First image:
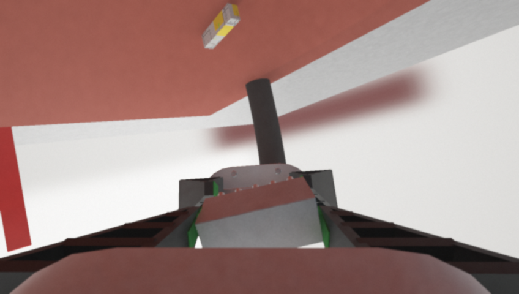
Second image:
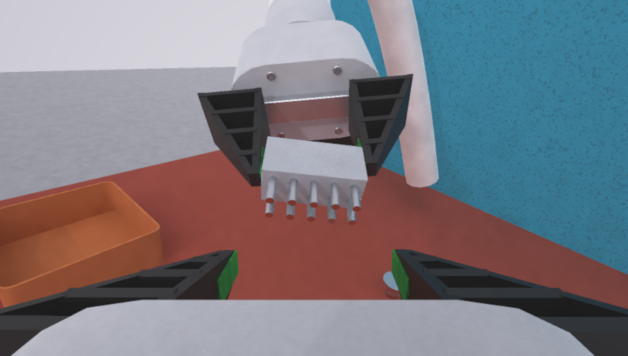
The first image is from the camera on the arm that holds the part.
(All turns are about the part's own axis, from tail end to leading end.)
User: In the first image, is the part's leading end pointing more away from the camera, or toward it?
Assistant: away
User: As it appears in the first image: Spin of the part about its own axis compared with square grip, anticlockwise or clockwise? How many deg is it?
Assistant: 11.7 deg anticlockwise
